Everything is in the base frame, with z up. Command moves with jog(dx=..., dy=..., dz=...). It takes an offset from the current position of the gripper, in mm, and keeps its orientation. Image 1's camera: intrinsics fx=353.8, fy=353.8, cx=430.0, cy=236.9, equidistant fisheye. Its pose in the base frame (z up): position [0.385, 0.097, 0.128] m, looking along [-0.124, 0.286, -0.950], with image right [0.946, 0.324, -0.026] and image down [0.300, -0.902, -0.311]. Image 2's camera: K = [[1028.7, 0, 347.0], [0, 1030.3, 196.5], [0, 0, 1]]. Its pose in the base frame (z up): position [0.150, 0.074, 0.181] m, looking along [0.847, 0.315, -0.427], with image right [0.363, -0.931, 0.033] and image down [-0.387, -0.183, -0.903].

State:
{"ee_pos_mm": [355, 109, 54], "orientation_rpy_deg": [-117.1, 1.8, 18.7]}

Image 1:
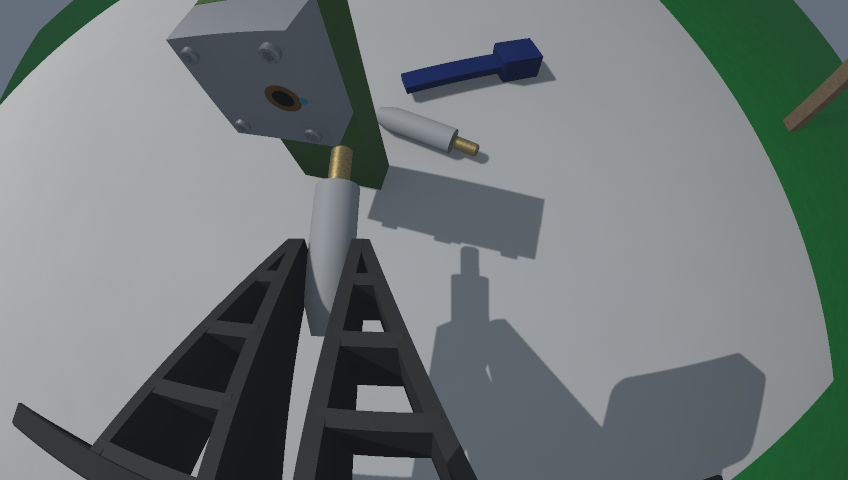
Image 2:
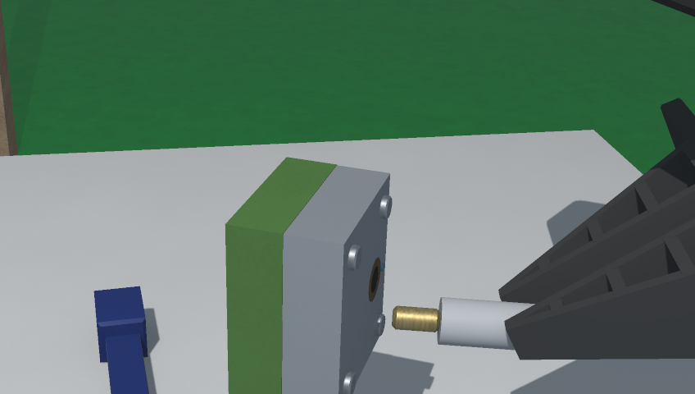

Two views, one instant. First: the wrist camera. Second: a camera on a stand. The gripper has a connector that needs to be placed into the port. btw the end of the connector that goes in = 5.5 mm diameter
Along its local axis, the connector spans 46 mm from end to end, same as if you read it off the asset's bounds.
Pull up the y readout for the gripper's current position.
109 mm
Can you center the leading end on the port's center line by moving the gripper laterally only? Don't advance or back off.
jog(dx=-12, dy=-1, dz=16)
